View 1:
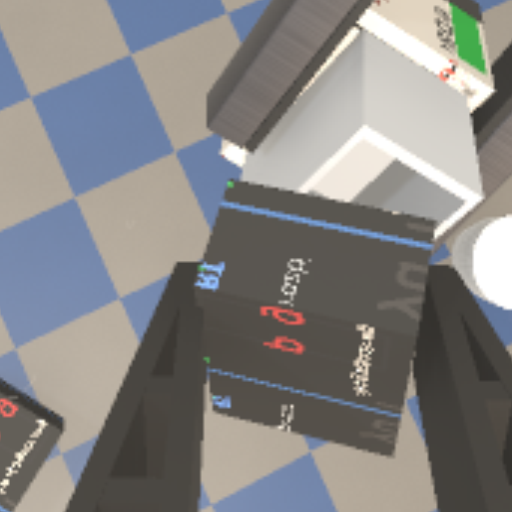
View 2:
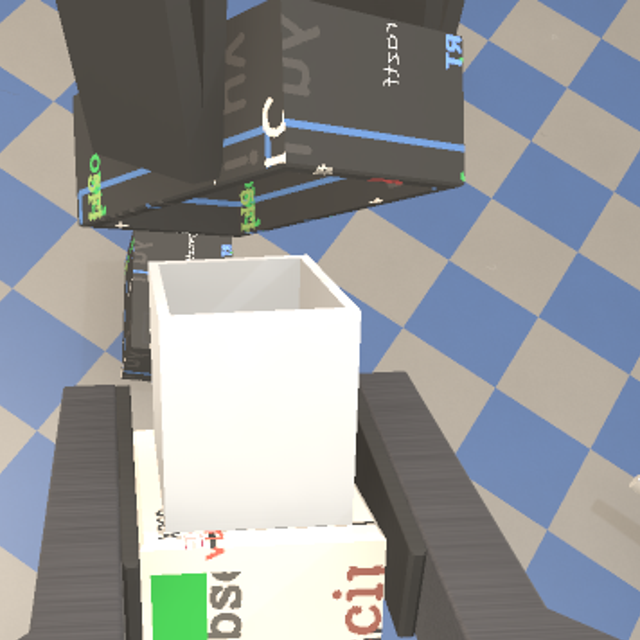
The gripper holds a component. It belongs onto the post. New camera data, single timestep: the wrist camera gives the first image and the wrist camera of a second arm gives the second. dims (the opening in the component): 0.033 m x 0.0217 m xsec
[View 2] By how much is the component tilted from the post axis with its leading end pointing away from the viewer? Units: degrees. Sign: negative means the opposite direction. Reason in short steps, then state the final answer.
If it were straight, the component would be seen about 82° from end-on
It's seen about 100° from end-on
Its back end leans 100 - 82 = 18° away from the viewer, so its leading end points toward the viewer
Final answer: -18
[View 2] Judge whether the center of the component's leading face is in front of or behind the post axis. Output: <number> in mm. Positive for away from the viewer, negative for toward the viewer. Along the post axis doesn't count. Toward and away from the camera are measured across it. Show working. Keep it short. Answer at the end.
View 2: leading end at [258, 208], post at [241, 283]
View 1: leading end at [327, 272], post at [351, 229]
Let g be the gap along the axis, d the offset away from view 2's camera, and s the offset to the right in view 2
s ≈ 1.9 mm
In view 2 it looks 8.4 mm out along the axis: 0.98 g + 0.2 d = 8.4
In view 1 it looks -3.3 mm across the axis (right is positive): -0.7 d - 0.71 s = -3.3
Solving: g = 8.0 mm, d = 2.8 mm
Final answer: 2.8
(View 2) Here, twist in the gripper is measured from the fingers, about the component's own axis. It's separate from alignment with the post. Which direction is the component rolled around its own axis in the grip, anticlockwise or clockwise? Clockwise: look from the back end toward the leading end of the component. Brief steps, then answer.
Across its leading end, its midline runs from [168, 200] to [339, 215]
Square in the fingers, that would run from [164, 201] to [343, 214]
So it's rolled about 3° anticlockwise
Final answer: anticlockwise
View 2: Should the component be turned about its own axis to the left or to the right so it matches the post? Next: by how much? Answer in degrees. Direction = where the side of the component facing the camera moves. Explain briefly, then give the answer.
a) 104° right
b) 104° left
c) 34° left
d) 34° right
Across its leading end, its midline runs from [168, 200] to [339, 215]
Matched to the post, that would run from [146, 212] to [371, 203]
So it's rolled about 34° to the right
Final answer: c
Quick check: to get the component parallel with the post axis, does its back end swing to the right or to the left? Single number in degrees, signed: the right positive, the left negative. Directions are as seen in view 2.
2
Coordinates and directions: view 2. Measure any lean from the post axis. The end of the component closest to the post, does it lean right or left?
It leans right.
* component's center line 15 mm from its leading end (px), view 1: [302, 375]
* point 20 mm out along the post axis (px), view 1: [351, 340]
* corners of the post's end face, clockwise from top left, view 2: [148, 261], [307, 254], [361, 311], [158, 320]
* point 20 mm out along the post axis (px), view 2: [241, 98]
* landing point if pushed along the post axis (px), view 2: [258, 278]
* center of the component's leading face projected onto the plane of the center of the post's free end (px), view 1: [328, 231]
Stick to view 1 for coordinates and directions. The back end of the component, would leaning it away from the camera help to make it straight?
No
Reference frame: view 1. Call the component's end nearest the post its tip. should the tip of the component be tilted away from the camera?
yes
